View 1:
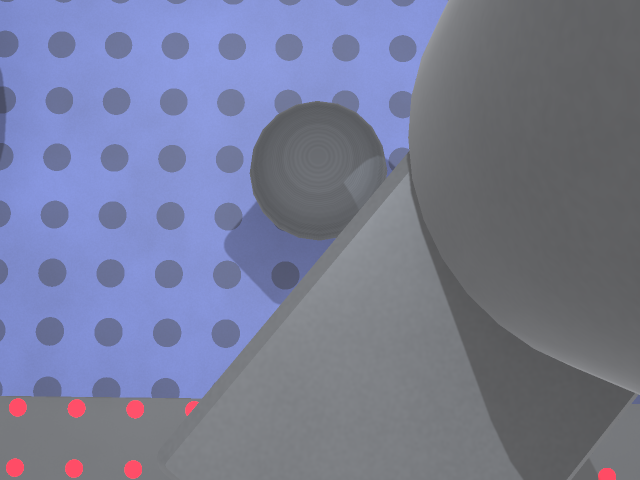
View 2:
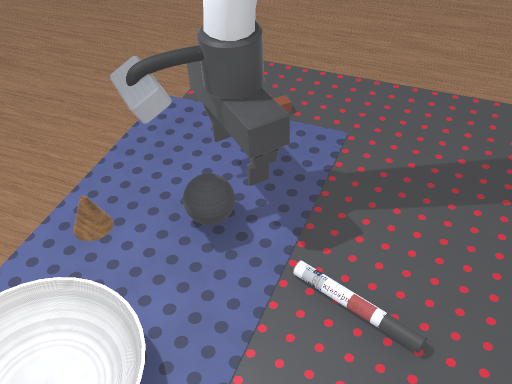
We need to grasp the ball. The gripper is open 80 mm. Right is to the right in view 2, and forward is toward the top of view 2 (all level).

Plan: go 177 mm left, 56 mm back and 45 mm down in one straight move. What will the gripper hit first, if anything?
The ball
